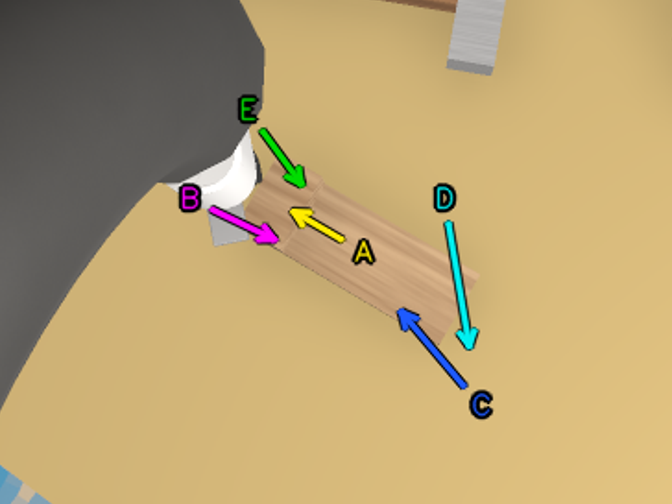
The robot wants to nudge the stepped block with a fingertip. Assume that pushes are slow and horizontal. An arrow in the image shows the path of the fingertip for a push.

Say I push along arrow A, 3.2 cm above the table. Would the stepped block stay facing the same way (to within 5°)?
Yes
